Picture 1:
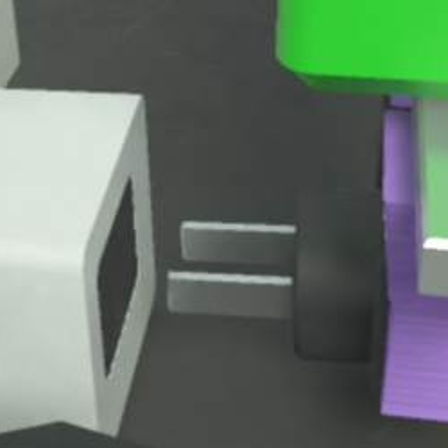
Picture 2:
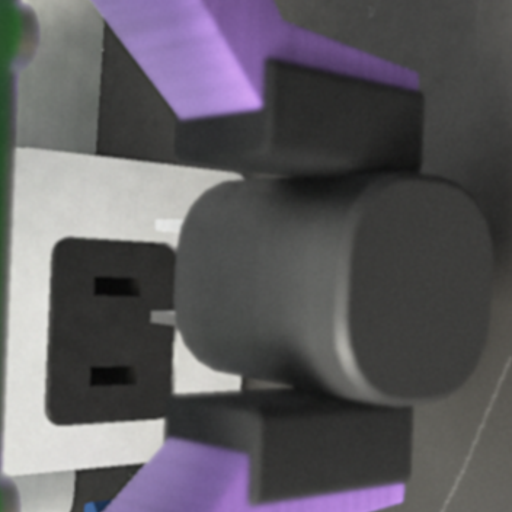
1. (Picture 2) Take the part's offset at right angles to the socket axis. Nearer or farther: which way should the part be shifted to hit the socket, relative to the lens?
Nearer
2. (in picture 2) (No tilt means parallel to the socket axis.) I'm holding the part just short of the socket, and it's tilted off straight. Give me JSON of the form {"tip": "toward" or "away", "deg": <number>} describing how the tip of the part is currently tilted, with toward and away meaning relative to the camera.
{"tip": "away", "deg": 2}
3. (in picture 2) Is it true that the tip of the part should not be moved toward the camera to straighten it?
No
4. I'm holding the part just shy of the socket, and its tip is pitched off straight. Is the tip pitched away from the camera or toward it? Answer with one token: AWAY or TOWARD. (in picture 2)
AWAY
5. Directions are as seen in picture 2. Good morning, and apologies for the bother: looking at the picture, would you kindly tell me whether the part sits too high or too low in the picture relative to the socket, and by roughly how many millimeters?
Too high, by 9 mm
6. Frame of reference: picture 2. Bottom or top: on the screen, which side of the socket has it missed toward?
top
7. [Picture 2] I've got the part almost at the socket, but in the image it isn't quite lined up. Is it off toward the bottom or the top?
top
